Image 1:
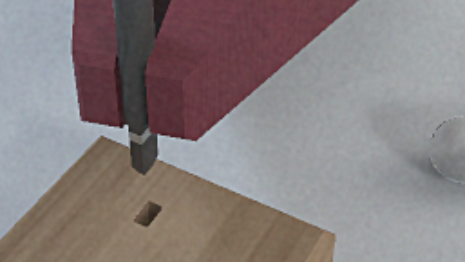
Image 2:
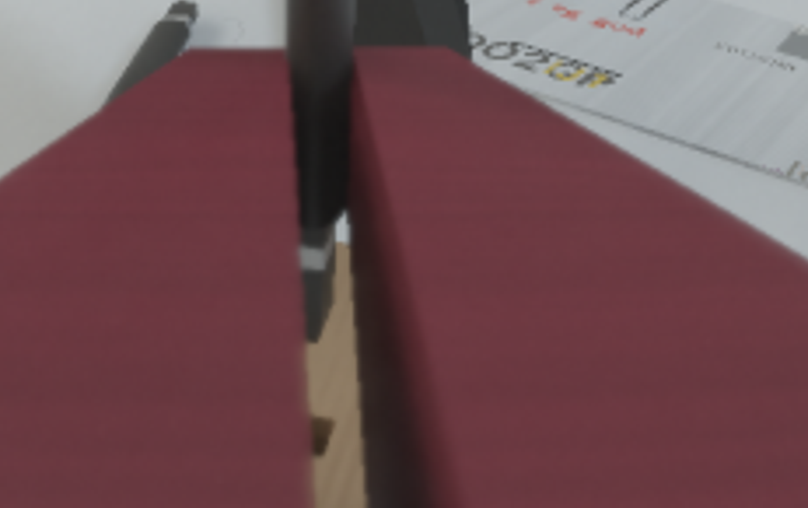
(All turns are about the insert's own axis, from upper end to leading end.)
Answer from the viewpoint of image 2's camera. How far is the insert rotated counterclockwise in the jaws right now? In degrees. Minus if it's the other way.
-16
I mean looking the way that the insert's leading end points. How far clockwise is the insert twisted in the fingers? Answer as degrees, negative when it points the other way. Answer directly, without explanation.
16
